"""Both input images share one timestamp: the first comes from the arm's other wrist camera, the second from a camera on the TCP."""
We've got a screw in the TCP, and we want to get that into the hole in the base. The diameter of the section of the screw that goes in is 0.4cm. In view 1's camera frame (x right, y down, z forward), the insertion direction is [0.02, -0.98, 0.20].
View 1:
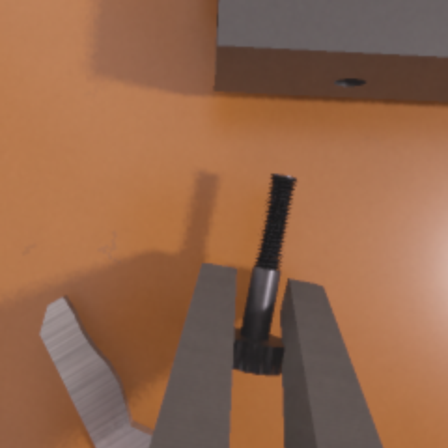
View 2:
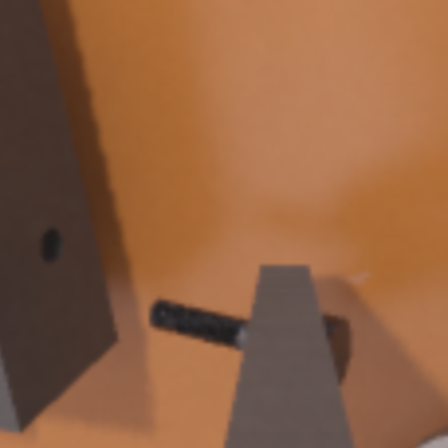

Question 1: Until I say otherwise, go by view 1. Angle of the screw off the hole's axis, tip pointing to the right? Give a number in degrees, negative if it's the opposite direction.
10

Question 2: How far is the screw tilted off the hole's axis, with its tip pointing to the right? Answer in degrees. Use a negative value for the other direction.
10

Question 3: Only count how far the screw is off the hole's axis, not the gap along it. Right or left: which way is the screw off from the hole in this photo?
It's off to the left.

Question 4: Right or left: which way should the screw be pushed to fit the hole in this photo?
It should be pushed to the right.

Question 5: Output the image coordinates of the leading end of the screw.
(284, 176)

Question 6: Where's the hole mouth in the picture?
(350, 82)

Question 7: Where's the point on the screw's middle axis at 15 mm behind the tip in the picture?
(263, 287)

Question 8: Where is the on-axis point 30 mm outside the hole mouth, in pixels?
(352, 303)

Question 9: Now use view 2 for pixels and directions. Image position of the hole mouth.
(51, 246)

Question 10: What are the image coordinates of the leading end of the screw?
(155, 312)

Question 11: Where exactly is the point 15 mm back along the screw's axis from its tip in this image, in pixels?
(262, 340)

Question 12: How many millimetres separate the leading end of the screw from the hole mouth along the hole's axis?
13.5 mm

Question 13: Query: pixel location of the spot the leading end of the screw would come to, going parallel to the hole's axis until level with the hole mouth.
(71, 305)

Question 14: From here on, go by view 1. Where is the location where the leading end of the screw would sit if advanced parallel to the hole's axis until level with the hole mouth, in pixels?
(285, 81)

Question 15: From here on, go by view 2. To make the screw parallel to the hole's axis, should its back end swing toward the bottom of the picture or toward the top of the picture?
up

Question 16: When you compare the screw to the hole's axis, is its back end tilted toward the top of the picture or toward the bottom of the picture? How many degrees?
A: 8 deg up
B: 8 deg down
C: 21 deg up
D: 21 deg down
B
